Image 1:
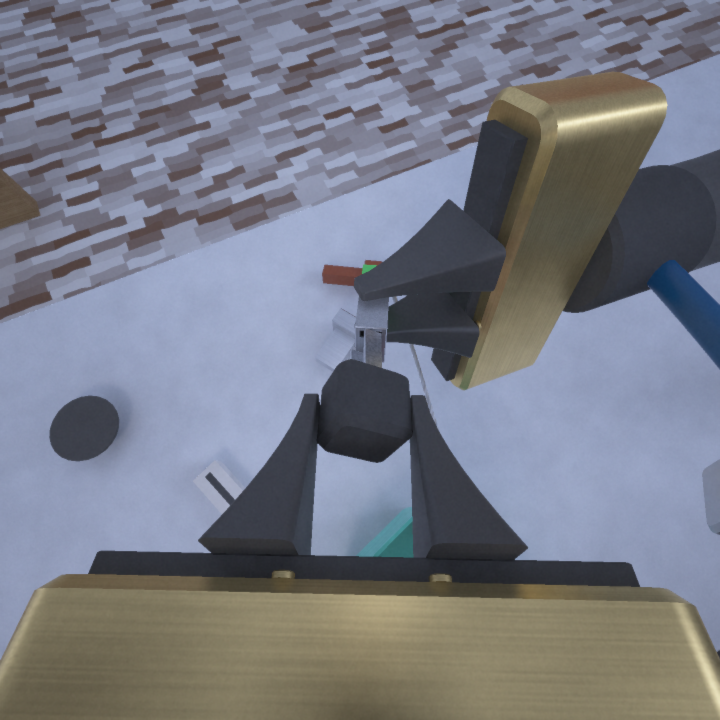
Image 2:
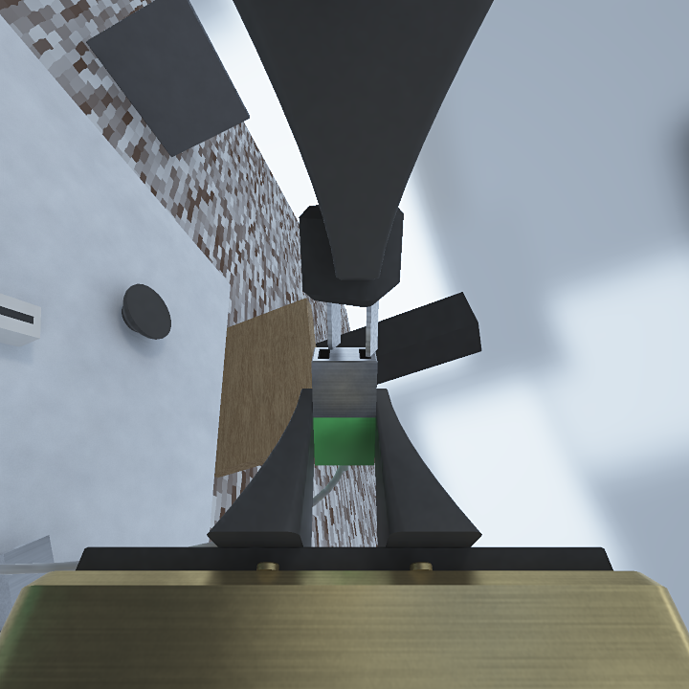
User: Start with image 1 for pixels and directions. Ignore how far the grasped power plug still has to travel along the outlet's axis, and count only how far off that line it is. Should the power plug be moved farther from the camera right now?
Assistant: Yes
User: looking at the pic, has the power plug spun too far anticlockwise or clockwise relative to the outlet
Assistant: clockwise
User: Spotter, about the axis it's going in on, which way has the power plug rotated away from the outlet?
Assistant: Clockwise
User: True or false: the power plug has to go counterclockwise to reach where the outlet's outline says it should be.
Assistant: True.
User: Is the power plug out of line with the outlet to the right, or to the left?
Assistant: left
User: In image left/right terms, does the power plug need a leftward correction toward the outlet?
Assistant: No
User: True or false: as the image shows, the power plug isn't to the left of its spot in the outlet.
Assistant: False
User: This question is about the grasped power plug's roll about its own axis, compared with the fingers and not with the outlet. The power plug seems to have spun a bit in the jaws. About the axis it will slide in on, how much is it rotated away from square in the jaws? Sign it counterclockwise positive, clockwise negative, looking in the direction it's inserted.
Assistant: -25°
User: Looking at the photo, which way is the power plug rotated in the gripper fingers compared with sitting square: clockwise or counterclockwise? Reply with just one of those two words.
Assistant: clockwise
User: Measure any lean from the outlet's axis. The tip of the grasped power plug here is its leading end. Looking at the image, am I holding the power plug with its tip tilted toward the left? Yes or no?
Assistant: Yes
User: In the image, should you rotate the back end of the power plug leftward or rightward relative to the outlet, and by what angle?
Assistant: Leftward, 4°
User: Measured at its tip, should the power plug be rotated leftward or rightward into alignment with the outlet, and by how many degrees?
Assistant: Rightward, 4°
